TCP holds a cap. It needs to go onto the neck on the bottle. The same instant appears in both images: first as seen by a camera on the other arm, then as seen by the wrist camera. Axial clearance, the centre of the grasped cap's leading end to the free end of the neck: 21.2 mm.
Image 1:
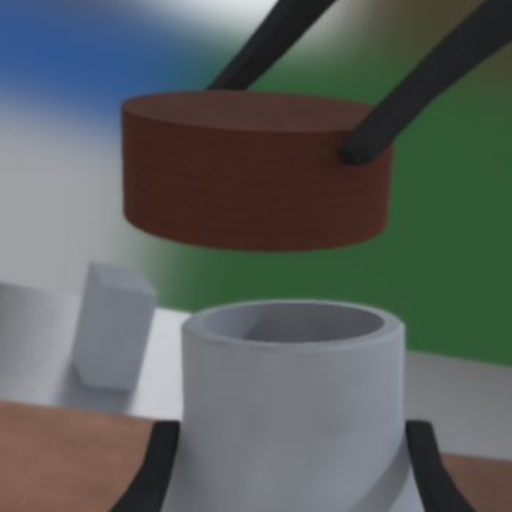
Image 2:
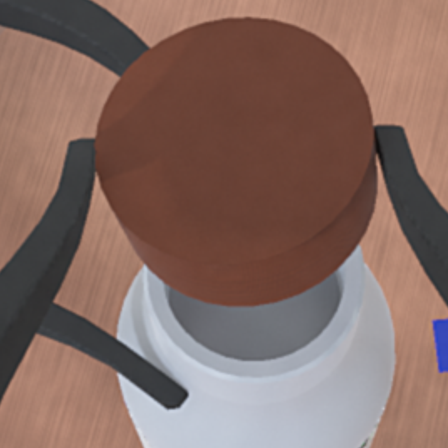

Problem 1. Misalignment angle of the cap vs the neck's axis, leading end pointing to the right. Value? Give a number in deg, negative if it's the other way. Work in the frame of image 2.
7
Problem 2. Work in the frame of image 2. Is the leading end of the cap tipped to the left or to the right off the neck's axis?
Right
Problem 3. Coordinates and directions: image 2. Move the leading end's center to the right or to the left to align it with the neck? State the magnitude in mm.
Right, 1 mm
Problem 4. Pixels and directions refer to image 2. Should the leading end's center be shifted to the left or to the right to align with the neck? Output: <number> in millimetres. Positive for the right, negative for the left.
1
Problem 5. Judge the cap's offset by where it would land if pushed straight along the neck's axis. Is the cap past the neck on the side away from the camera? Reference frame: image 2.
Yes
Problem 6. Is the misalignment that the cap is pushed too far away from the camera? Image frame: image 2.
Yes
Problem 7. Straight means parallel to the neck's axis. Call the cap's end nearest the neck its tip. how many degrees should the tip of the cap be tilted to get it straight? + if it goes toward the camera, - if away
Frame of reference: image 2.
-2°
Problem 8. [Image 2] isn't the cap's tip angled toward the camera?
yes
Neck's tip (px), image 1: [292, 320]
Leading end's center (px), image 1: [256, 216]
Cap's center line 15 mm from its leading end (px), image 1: [258, 133]
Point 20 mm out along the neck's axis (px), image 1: [292, 218]
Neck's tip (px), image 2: [253, 270]
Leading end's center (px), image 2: [247, 183]
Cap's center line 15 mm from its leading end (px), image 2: [235, 144]
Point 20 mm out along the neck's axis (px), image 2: [253, 232]
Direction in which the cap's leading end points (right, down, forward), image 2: [0.16, 0.53, 0.83]
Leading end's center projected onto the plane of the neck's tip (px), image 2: [248, 227]
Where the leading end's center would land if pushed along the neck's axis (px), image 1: [257, 328]
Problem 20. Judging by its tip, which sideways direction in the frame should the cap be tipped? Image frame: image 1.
Right
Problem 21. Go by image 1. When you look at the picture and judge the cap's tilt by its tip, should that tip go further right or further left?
The tip should go further right.
